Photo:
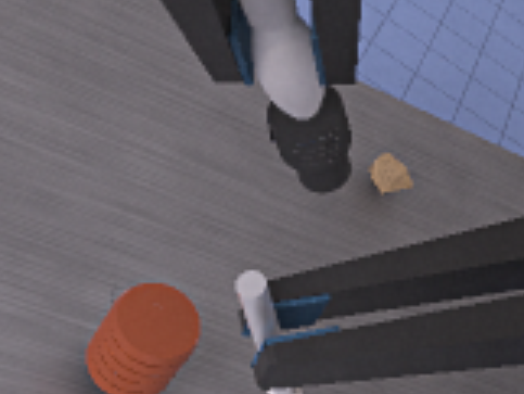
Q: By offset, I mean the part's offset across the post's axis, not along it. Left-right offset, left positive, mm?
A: -20 mm

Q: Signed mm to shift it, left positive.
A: 20 mm

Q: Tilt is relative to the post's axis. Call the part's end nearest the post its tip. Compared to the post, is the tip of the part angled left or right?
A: Right.

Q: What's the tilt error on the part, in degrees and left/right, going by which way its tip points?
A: 6° right

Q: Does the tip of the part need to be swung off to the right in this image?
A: No.

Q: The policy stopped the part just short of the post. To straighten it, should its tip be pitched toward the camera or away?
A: Its tip should be pitched away from the camera.

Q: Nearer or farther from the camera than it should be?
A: farther
